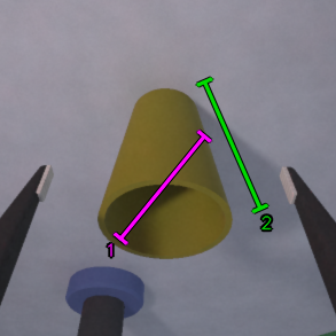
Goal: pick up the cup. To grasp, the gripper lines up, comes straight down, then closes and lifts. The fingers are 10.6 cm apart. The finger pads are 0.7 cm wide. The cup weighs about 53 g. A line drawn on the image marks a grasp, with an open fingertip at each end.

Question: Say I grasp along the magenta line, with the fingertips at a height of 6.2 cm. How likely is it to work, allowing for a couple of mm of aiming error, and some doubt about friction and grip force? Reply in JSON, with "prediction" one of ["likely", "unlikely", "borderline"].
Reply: {"prediction": "likely"}
